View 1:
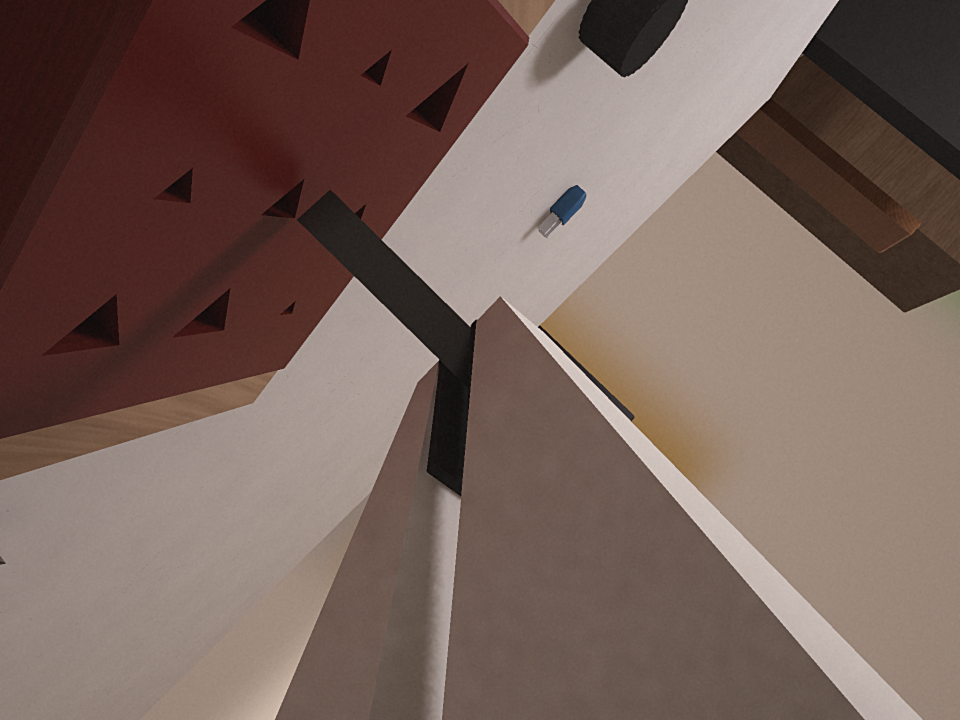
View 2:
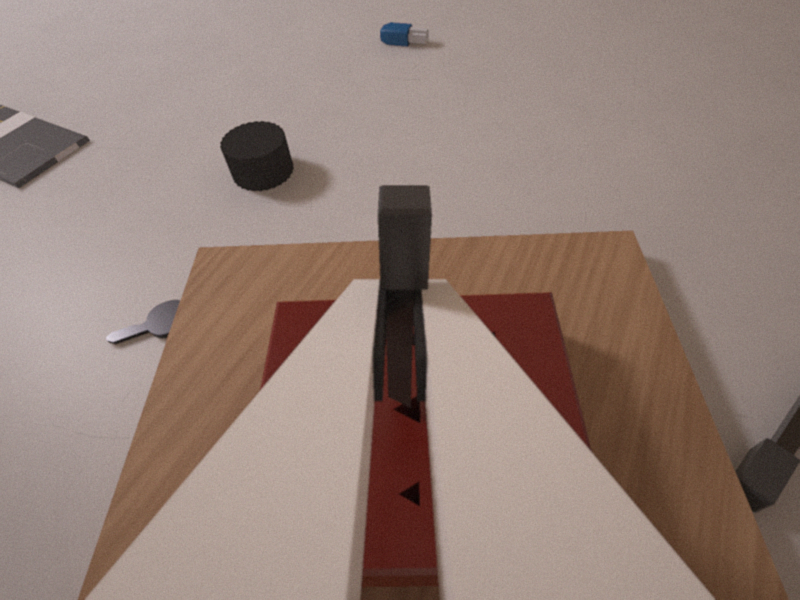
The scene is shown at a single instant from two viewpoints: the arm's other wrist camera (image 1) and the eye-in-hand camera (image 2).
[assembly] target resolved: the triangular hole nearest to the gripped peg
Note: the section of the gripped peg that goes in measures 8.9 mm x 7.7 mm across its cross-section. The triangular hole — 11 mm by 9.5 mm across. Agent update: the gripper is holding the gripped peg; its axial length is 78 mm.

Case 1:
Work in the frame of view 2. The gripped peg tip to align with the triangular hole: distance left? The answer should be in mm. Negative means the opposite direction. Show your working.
Tip at [403, 396], triangular hole at [410, 408]
Gap along the axis ≈ 4.0 mm
Pushed straight in, it lands at [403, 402]
Its miss has a component of 6.6 px left
Scale that way ≈ 2.91 px/mm
Offset = 6.6 / 2.91 = 2.3 mm
So: -2.3
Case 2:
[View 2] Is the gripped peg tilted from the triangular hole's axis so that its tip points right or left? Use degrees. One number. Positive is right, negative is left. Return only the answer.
-4
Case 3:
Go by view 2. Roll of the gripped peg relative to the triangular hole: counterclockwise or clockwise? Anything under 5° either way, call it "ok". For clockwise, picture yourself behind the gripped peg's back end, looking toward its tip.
ok
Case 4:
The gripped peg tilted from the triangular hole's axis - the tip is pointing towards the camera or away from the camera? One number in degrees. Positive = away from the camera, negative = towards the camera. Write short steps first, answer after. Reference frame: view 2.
If it were straight, the gripped peg would be seen about 26° from end-on
It's seen about 35° from end-on
Its back end leans 35 - 26 = 9° away from the camera, so its tip points towards the camera
So: -9
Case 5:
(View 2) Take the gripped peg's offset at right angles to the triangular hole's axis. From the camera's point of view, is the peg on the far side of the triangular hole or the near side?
The far side
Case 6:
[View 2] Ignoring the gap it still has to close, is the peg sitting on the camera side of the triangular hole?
No
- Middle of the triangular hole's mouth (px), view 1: [286, 204]
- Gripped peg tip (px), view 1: [314, 209]
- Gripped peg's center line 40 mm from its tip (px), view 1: [459, 351]
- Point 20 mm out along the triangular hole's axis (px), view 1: [356, 273]
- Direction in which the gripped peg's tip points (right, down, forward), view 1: [-0.71, -0.70, -0.01]
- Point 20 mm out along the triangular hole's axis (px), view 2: [408, 381]
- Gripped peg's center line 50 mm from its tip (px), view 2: [403, 288]
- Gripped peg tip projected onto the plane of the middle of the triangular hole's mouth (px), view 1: [301, 195]
